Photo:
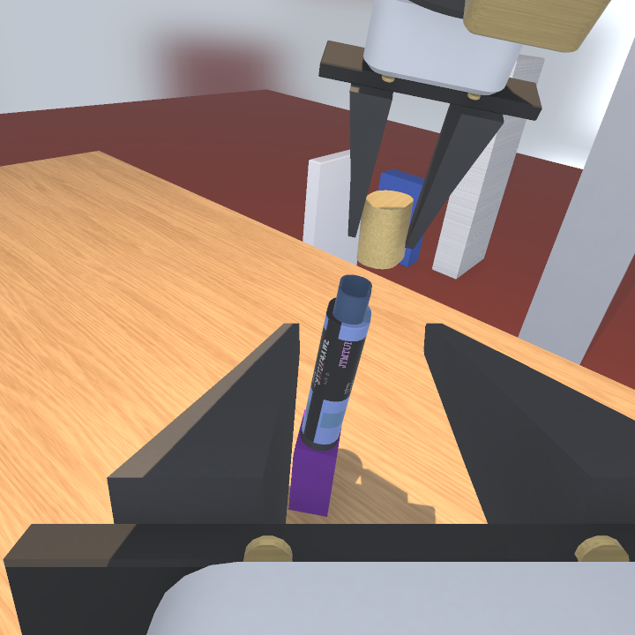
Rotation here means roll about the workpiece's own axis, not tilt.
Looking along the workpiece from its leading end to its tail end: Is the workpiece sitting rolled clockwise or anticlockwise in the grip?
Anticlockwise
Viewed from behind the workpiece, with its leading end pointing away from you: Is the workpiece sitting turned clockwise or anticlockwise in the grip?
Clockwise
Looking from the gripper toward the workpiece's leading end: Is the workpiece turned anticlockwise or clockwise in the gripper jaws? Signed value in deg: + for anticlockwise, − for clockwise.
-25
